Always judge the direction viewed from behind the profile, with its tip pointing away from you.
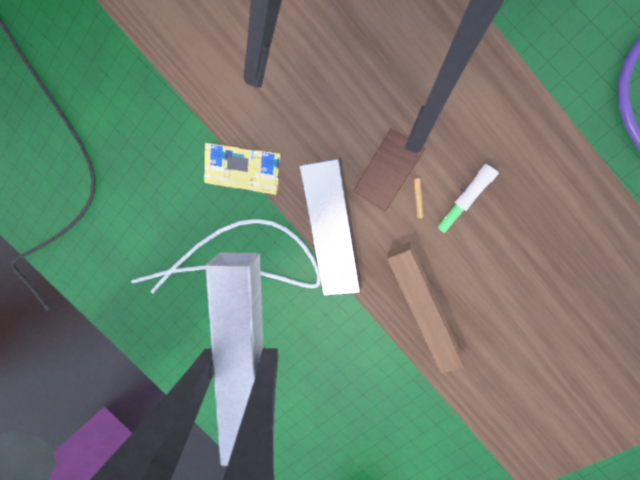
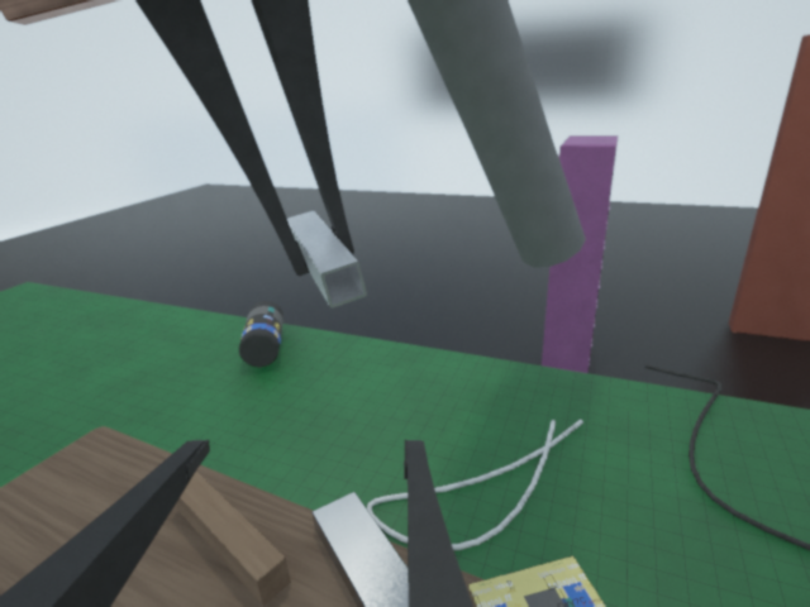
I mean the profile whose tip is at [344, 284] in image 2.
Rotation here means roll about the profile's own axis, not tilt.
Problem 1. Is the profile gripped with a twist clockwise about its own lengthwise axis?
no
